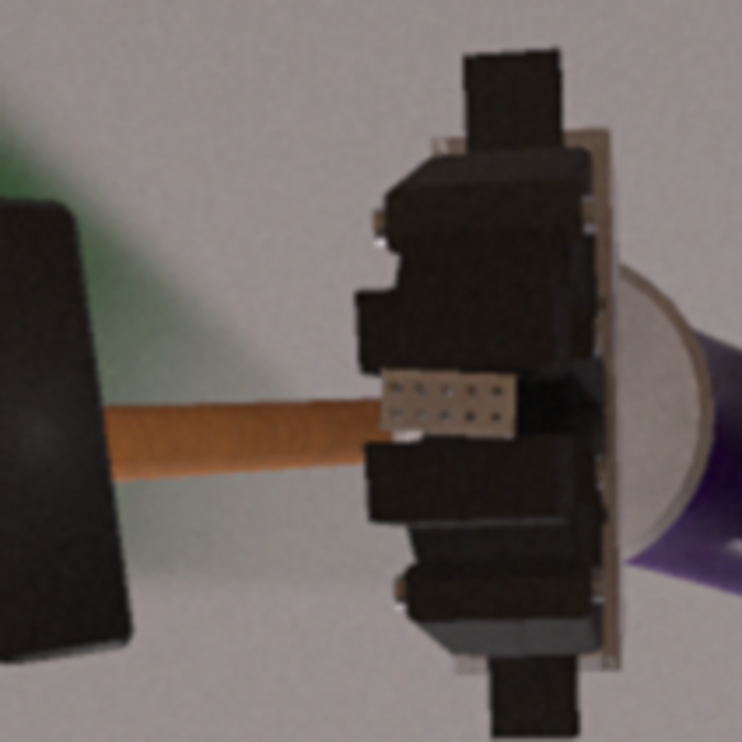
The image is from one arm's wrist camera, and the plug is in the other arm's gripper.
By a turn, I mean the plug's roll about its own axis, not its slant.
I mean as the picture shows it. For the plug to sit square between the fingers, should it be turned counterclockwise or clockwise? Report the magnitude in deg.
counterclockwise, 5°
